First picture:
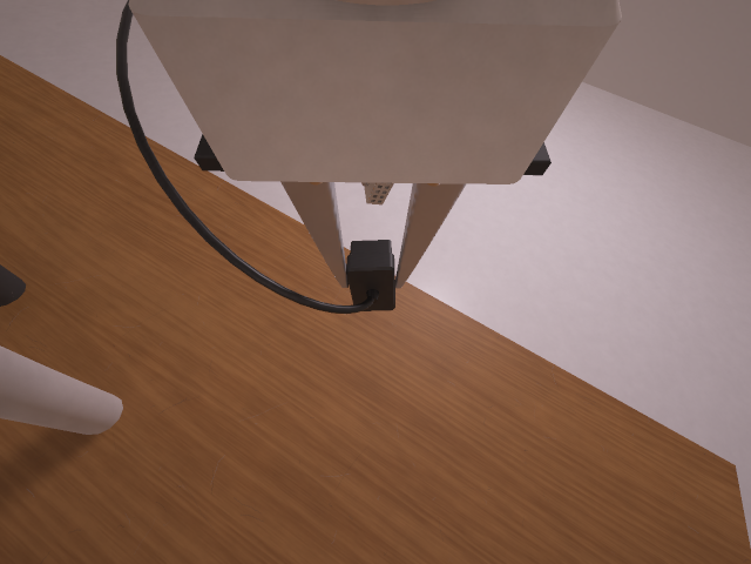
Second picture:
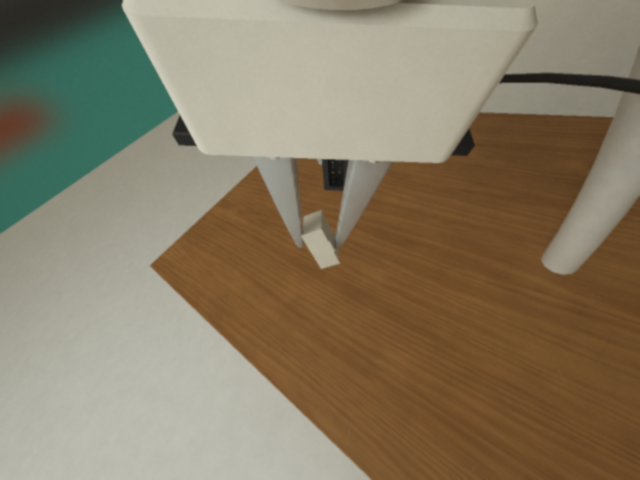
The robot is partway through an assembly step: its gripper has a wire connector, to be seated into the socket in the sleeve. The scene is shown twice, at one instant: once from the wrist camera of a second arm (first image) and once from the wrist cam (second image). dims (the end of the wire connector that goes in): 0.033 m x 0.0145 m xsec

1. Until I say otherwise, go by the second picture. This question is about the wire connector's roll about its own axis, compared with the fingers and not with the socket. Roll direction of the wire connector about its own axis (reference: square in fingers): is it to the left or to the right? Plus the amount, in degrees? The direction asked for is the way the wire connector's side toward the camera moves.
left, 25 deg
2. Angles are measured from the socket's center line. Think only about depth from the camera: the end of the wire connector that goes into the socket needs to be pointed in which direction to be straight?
Toward the camera
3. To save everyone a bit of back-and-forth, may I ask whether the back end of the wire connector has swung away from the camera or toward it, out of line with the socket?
Toward
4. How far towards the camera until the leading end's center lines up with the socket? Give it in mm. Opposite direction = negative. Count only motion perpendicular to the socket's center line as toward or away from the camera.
-4.3
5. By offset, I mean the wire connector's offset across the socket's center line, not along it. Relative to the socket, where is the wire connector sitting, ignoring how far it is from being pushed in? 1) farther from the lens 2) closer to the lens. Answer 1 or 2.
2
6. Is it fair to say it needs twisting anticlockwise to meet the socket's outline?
No
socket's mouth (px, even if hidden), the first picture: (373, 263)
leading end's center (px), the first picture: (380, 192)
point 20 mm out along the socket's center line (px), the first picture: (373, 241)
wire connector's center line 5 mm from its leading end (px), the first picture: (380, 187)
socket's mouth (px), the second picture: (335, 173)
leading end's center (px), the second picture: (321, 229)
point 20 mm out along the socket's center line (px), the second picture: (334, 188)
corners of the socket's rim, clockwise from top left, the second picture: (327, 159), (343, 159), (343, 187), (329, 186)
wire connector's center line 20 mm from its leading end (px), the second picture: (321, 246)
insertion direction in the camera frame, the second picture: [0.12, -0.82, 0.55]
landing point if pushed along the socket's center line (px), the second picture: (329, 169)
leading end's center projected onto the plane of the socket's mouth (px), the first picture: (381, 258)
